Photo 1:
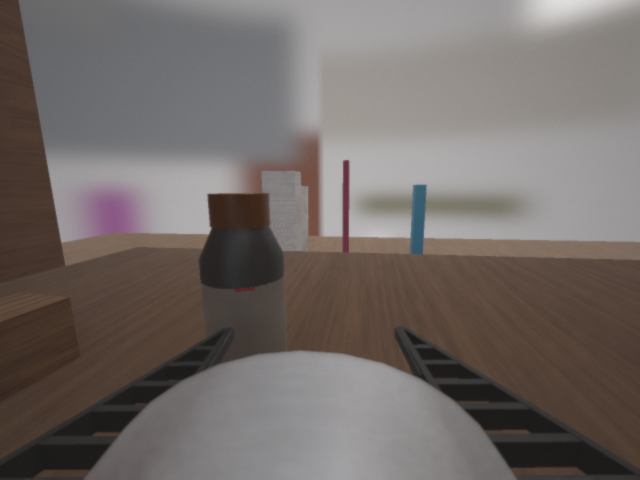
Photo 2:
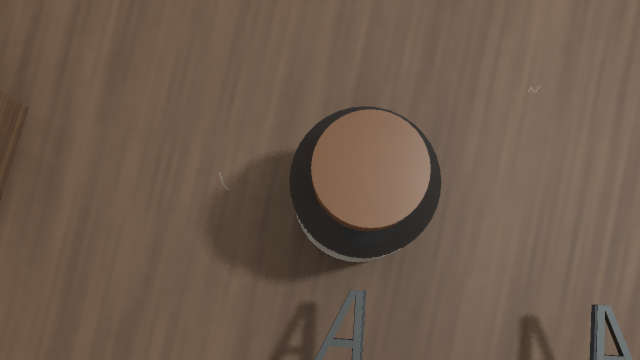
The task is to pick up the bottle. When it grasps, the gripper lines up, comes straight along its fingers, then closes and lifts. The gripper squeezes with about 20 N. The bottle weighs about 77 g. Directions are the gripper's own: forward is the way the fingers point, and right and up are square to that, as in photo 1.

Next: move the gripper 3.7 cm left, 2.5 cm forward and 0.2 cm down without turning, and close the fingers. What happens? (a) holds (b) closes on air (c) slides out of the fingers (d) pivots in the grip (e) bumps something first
a

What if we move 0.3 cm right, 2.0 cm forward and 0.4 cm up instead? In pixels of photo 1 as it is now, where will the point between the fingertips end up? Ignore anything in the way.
(321, 302)

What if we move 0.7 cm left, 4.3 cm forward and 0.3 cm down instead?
(303, 298)

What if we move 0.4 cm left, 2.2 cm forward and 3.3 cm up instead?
(305, 242)

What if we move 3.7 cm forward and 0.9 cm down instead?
(316, 313)
